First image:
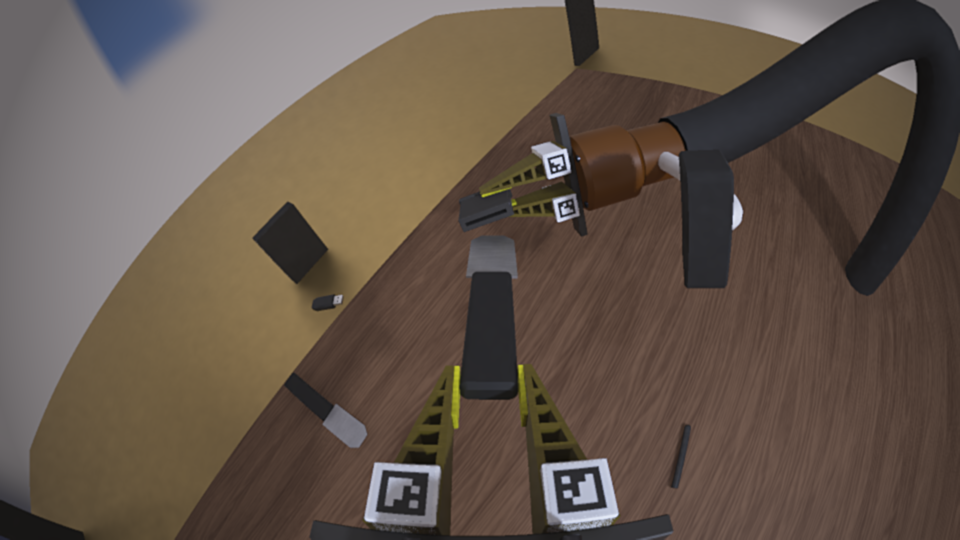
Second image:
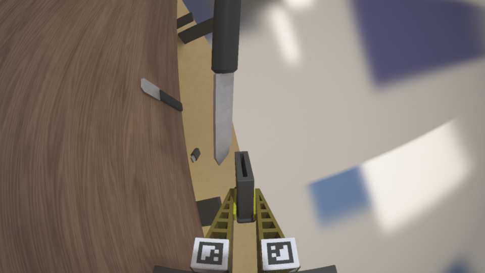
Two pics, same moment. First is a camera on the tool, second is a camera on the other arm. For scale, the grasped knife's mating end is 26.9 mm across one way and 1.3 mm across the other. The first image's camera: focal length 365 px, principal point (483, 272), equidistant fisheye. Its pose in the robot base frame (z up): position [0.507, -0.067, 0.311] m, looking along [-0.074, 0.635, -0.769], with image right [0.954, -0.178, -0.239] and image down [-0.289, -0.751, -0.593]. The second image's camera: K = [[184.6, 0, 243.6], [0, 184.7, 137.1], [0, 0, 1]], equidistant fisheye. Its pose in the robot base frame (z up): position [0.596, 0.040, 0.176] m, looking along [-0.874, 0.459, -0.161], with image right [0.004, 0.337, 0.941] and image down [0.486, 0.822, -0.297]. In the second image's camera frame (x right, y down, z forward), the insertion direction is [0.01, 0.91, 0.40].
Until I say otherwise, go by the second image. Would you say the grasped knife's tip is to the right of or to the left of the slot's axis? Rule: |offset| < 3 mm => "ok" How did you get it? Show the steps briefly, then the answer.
Tip at (223, 159), slot at (243, 163)
Gap along the axis ≈ 3.9 mm
Pushed straight in, it lands at (224, 164)
Its miss has a component of 19.2 px left
Scale that way ≈ 1.57 px/mm
Offset = 19.2 / 1.57 = 12.2 mm
Answer: Left
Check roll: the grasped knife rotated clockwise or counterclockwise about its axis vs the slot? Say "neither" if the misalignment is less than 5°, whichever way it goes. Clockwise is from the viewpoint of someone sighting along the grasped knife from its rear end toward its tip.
Clockwise
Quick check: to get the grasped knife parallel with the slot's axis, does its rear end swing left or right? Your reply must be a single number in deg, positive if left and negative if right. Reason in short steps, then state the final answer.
Tip at (223, 159)
50 mm back along its center line: (224, 77)
If it were straight, that would be at (219, 77)
The difference has a component of 5.9 px right
At about 1.86 px/mm, that's 5.9 / 1.86 = 3.2 mm
Its rear end leans asin(3.2 / 50) = 4° that way, so its tip points left
Answer: +4
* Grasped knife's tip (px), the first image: (492, 236)
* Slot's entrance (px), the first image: (485, 217)
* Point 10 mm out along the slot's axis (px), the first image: (486, 224)
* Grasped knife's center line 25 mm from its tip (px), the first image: (492, 253)
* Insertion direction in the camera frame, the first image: [0.00, -0.54, 0.84]
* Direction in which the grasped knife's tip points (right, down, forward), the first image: [0.03, -0.49, 0.87]
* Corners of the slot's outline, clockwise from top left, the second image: (239, 153), (243, 153), (247, 176), (243, 177)
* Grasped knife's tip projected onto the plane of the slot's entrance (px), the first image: (492, 233)
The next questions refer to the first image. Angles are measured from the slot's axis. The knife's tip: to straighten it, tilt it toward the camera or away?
Toward, by 3°.
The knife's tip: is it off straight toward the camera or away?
Away, by 3°.
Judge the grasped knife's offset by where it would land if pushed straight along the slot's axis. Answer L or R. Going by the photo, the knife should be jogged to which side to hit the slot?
L
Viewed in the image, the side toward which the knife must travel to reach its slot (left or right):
Left
